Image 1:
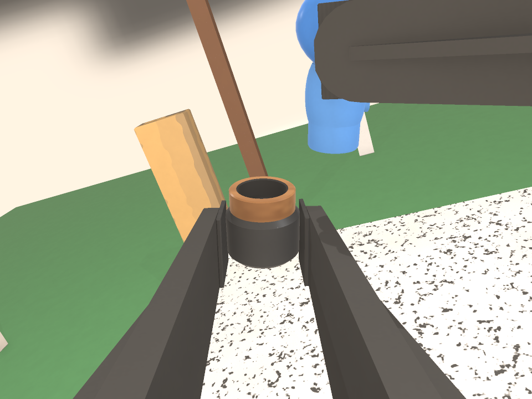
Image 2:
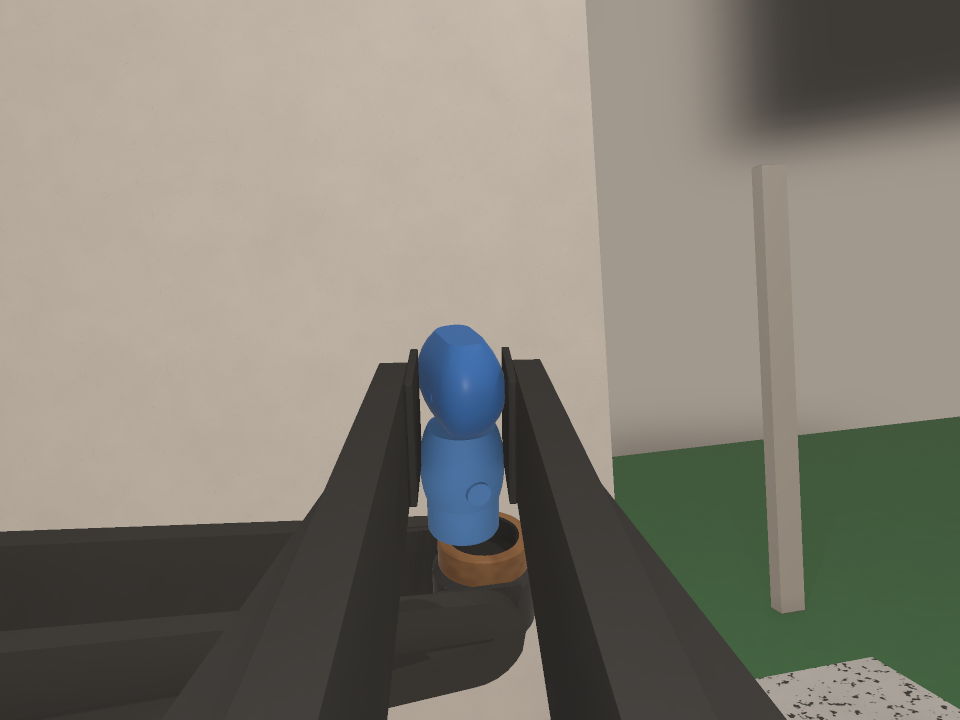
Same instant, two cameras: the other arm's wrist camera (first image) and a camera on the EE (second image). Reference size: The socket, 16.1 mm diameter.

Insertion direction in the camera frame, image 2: [0.01, 0.93, 0.36]
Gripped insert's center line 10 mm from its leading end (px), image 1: (334, 110)
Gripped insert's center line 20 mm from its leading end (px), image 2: (461, 436)
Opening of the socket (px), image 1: (262, 188)
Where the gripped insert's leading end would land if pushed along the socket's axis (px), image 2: (465, 598)
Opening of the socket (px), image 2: (483, 534)
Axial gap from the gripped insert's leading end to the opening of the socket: 18 mm
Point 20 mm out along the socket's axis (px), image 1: (261, 127)
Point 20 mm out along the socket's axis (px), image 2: (482, 459)
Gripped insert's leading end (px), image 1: (332, 146)
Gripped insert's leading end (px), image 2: (463, 526)

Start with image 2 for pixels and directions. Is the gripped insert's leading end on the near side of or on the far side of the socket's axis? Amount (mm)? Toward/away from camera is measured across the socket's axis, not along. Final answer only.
Near side, 23 mm

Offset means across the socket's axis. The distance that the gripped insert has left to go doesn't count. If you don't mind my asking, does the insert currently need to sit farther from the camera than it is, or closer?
farther

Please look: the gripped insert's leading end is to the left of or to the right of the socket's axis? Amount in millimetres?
Left, 4 mm

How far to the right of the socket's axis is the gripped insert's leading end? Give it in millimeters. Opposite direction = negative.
-4
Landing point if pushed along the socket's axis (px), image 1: (329, 202)
